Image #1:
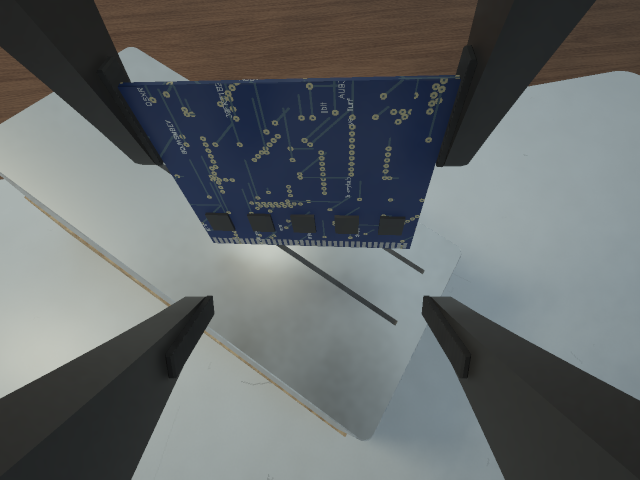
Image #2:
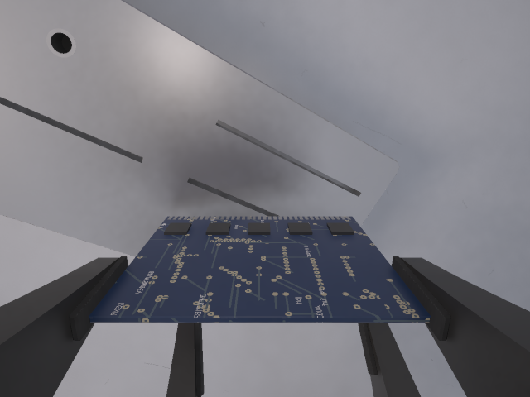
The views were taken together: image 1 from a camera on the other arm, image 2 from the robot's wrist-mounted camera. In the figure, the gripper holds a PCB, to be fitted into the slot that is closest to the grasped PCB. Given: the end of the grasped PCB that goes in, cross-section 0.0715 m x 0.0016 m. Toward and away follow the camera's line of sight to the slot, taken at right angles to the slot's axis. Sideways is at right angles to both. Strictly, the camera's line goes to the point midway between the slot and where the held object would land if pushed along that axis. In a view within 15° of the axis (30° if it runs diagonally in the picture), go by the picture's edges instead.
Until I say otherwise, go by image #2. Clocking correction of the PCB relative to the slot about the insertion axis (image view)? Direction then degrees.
CW 29 deg

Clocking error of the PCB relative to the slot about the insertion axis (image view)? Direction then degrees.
CCW 29 deg

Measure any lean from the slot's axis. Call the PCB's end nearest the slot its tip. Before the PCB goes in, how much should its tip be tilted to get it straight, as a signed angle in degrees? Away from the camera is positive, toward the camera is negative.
-12°

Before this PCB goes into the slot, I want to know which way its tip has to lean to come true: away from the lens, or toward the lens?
Toward the lens

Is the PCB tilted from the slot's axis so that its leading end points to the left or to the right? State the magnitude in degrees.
right, 8 degrees

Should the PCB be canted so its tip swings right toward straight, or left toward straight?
Left

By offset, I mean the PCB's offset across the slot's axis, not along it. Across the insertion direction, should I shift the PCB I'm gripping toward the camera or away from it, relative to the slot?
I should shift it away from the camera.

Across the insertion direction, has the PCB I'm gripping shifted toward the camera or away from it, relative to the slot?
It has shifted toward the camera.

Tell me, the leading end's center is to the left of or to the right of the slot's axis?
left

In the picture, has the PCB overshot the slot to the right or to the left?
It has overshot to the left.
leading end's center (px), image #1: [308, 244]
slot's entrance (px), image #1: [318, 270]
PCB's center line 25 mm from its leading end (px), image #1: [301, 199]
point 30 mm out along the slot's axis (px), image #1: [330, 238]
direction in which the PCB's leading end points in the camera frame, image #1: [0.07, 0.55, 0.83]
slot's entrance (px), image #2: [265, 212]
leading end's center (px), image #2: [259, 218]
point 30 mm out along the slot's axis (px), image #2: [284, 249]
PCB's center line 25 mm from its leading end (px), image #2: [259, 244]
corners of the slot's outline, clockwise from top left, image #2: [191, 178], [330, 237], [327, 241], [189, 183]
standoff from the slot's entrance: 13.4 mm
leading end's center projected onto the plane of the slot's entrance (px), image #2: [253, 203]
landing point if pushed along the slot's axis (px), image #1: [305, 258]

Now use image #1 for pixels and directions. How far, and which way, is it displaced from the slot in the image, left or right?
6.3 mm left
